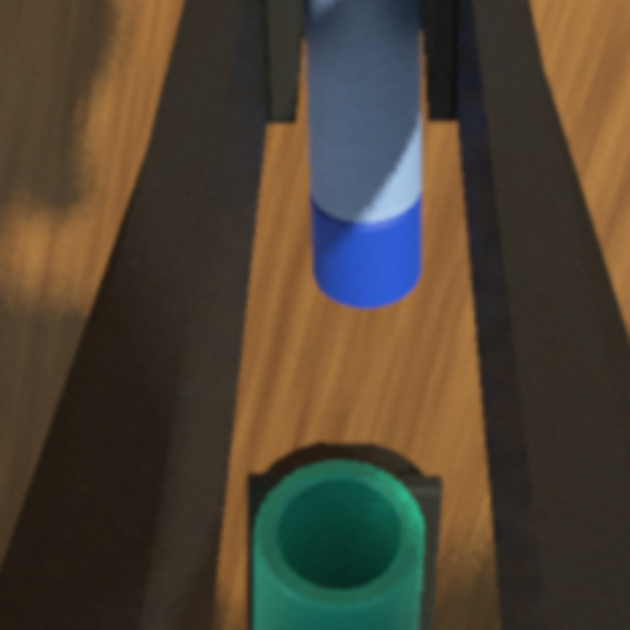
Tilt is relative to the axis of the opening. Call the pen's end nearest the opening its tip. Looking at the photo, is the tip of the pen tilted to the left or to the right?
To the right.
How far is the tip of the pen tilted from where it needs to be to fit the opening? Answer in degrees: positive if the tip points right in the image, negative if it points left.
+2.5°
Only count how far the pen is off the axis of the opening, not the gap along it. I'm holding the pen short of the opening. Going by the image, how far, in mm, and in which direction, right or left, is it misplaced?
1.7 mm, right
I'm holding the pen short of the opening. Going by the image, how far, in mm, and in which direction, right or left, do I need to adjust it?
1.7 mm, left
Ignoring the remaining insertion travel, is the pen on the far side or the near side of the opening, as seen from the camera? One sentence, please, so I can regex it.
It is on the far side.
